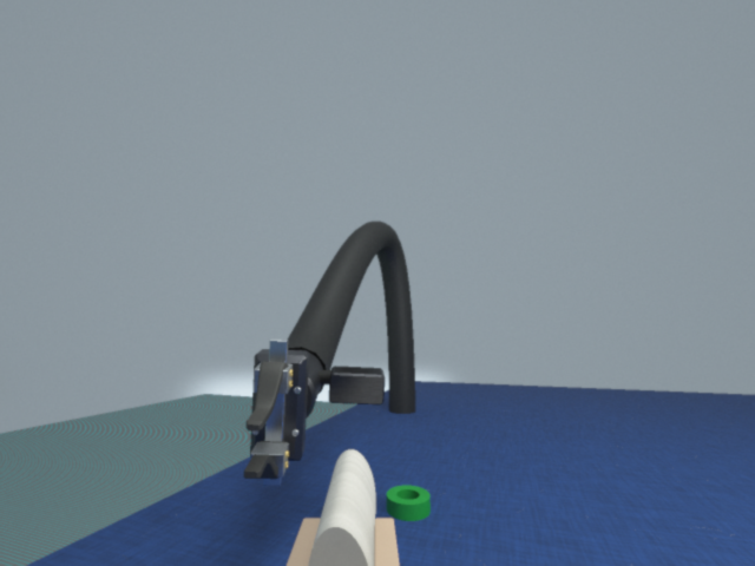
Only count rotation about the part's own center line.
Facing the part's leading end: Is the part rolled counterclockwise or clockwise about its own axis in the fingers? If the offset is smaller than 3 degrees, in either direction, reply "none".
Clockwise
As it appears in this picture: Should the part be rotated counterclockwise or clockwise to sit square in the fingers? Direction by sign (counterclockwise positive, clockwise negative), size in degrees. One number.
-6
